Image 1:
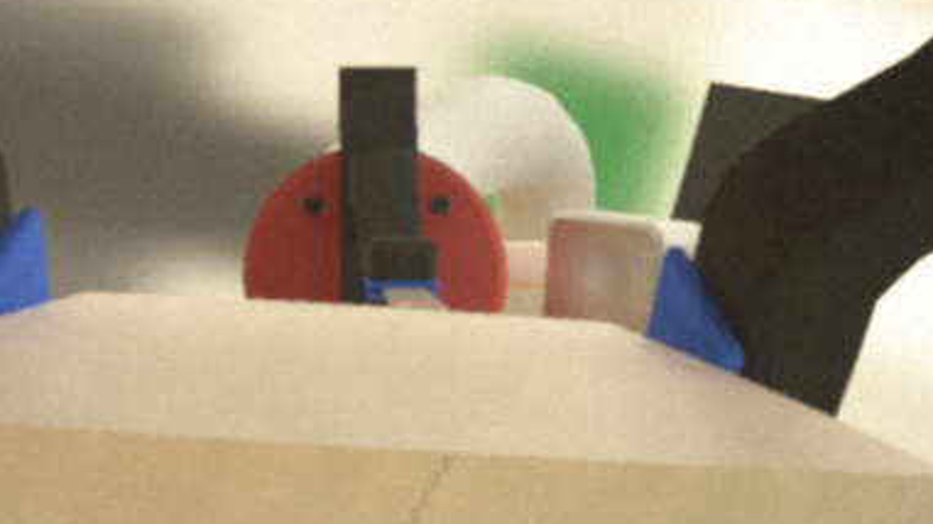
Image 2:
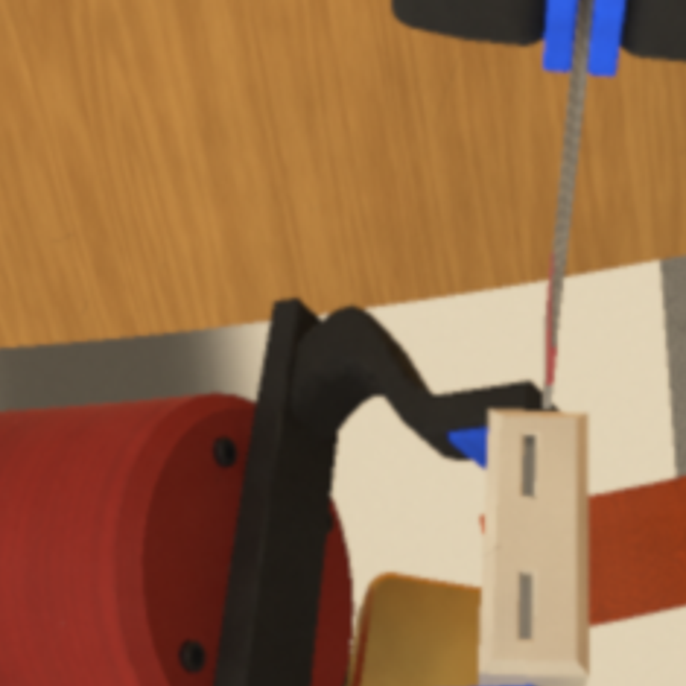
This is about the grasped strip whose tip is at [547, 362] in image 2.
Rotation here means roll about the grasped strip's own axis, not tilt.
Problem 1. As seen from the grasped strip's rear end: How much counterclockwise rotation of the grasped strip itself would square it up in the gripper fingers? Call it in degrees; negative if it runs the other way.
-4
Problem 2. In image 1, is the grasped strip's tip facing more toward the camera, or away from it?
toward
